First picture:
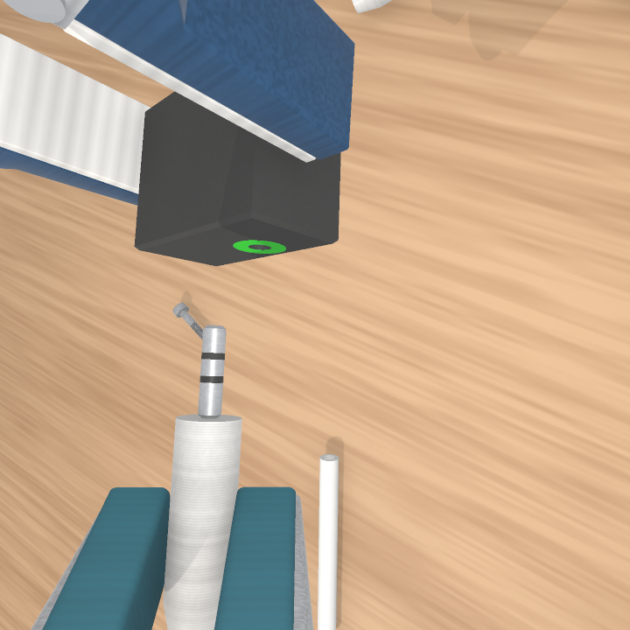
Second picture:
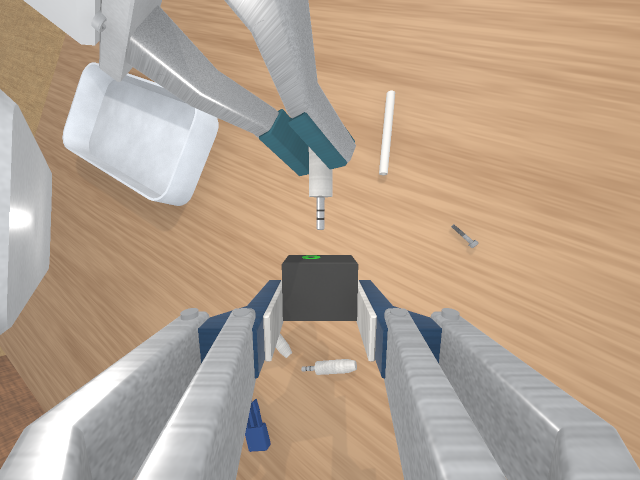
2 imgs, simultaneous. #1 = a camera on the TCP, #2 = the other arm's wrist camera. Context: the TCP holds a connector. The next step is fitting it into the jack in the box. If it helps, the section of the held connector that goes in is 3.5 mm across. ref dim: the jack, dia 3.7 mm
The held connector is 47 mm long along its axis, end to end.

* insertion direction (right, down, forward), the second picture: [0.00, 0.99, 0.12]
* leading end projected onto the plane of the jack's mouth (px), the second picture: (320, 259)
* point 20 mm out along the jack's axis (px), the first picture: (253, 373)
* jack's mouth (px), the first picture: (259, 247)
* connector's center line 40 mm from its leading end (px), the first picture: (198, 599)
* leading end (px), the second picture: (320, 229)
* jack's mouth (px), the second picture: (311, 257)
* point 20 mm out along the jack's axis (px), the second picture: (310, 212)
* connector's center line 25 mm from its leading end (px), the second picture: (320, 169)
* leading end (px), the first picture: (215, 325)

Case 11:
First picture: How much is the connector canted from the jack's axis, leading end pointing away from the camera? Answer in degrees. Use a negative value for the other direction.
0
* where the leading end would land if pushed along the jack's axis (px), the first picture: (219, 245)
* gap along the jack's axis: 13 mm

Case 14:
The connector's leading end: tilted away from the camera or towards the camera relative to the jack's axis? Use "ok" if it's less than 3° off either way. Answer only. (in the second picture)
ok

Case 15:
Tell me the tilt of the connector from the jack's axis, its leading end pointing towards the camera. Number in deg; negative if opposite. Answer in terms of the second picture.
0
